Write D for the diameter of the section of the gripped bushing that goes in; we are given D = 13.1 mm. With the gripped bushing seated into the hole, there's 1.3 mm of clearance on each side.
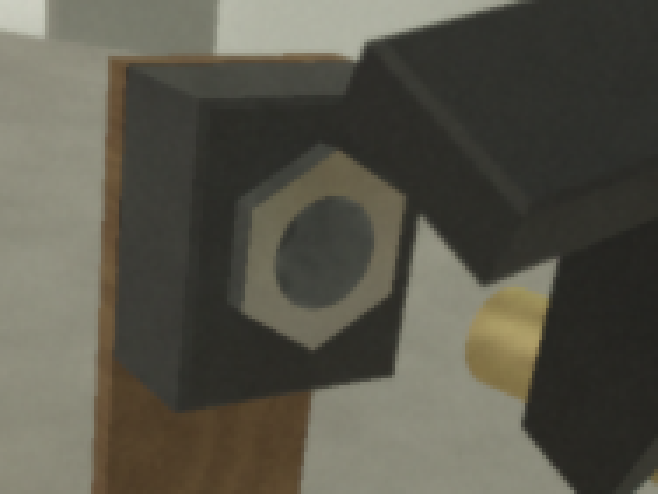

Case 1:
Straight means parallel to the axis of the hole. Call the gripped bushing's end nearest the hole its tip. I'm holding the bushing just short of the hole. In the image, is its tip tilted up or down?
Down

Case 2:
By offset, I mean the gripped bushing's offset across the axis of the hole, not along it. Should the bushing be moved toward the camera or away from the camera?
toward the camera

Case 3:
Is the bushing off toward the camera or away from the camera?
away from the camera

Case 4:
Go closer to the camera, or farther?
Closer.
